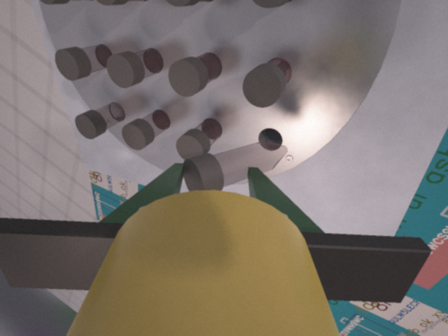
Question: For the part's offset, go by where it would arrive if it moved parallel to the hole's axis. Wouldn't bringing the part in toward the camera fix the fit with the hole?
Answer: No

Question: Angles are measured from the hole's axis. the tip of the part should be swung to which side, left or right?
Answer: left

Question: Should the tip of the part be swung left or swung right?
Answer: It should be swung left.

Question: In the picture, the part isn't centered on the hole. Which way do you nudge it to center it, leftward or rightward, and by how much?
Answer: Leftward, 11 mm

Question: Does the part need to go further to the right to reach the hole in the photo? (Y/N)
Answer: N
